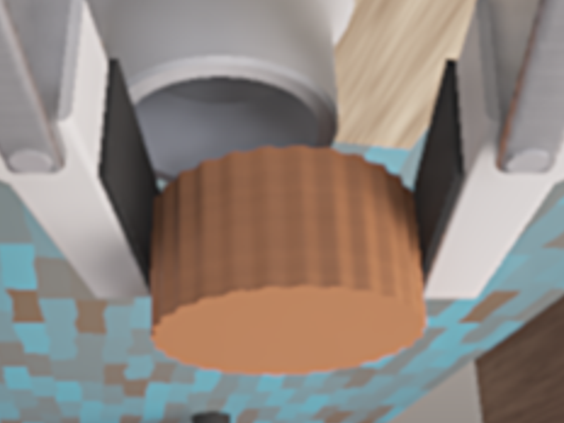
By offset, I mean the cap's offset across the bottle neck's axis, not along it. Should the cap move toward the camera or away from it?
toward
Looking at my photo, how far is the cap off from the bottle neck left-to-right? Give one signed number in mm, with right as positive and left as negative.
+9.4 mm
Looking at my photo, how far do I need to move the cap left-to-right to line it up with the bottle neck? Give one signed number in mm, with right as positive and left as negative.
-9.4 mm
